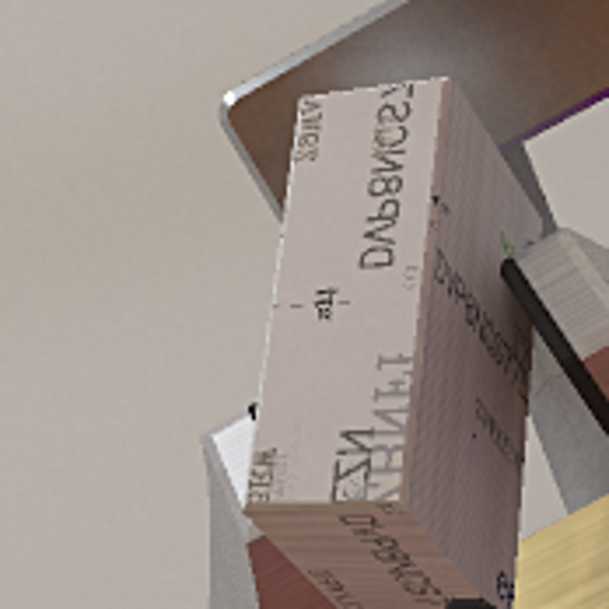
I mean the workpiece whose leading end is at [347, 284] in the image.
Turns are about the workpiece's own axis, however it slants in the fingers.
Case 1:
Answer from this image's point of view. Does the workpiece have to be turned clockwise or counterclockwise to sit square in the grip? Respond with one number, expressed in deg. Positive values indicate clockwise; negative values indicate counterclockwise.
-31
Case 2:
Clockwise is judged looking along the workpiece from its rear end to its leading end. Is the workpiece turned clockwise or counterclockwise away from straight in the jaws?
counterclockwise
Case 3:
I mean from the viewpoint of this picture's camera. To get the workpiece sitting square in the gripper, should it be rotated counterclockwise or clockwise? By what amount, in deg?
counterclockwise, 31°
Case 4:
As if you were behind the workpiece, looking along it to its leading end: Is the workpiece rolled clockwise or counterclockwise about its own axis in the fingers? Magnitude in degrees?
counterclockwise, 31°
